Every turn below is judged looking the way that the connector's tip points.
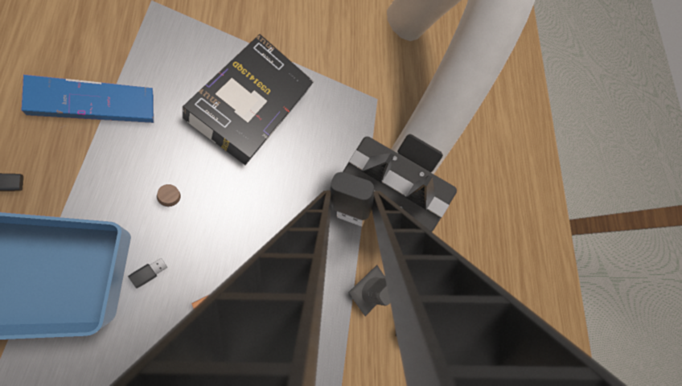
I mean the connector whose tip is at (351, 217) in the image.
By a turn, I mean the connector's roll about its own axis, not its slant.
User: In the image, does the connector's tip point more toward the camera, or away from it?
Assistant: Away
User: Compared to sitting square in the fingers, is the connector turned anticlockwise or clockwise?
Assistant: Clockwise
